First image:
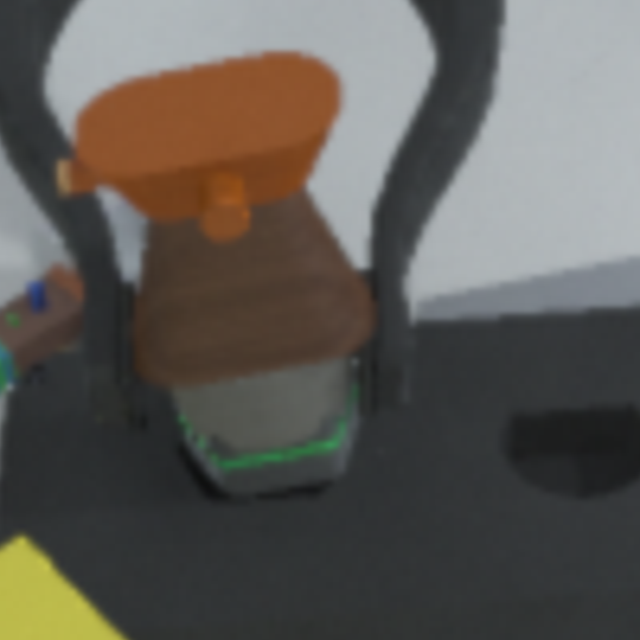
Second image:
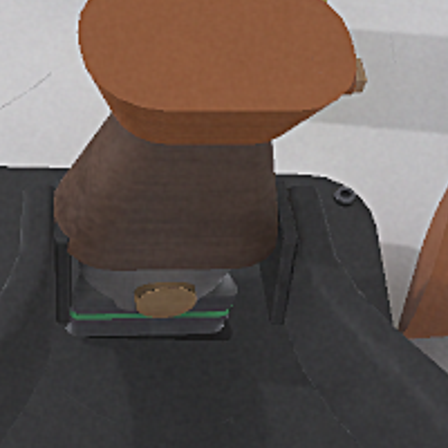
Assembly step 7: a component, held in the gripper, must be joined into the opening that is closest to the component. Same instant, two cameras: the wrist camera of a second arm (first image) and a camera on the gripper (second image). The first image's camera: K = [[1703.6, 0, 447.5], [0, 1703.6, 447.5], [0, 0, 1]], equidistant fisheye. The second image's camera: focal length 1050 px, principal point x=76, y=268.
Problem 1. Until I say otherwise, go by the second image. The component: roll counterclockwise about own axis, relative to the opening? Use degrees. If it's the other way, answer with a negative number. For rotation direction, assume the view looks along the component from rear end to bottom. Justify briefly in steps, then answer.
Across its bottom, its midline runs from x=69, y=304 to x=210, y=302
Matched to the opening, that would run from x=69, y=299 to x=210, y=307
So it's rolled about 5° counterclockwise
Answer: +5

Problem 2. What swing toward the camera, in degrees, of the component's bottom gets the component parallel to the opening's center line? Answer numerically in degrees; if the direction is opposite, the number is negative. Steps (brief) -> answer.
If it were straight, the component would be seen about 30° from end-on
It's seen about 31° from end-on
Its rear end leans 31 - 30 = 1° away from the camera, so its bottom points toward the camera
Answer: -1

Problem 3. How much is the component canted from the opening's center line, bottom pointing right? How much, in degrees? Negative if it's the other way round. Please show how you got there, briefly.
Bottom at x=140, y=303
50 mm back along its center line: x=193, y=124
If it were straight, that would be at x=170, y=124
The difference has a component of 23.2 px right
At about 7.21 px/mm, that's 23.2 / 7.21 = 3.2 mm
Its rear end leans asin(3.2 / 50) = 4° that way, so its bottom points left
Answer: -4
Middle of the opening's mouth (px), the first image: x=265, y=466
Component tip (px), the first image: x=280, y=458
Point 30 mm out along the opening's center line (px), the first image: x=247, y=322
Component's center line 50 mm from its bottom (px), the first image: x=226, y=207
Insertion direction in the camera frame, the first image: [0.01, 0.69, 0.72]
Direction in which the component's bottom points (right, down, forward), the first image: [0.08, 0.68, 0.73]
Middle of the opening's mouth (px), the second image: x=153, y=305
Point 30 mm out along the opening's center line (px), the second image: x=171, y=209
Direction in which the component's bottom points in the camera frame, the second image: [-0.10, 0.53, 0.84]
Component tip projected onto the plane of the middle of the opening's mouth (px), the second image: x=140, y=306
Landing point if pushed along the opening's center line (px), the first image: x=281, y=463

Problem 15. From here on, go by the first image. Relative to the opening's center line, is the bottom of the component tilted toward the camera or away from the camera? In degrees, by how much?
0 degrees

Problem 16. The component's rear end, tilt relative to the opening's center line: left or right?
Left

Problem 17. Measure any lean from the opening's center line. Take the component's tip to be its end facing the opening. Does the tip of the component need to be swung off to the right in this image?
No.
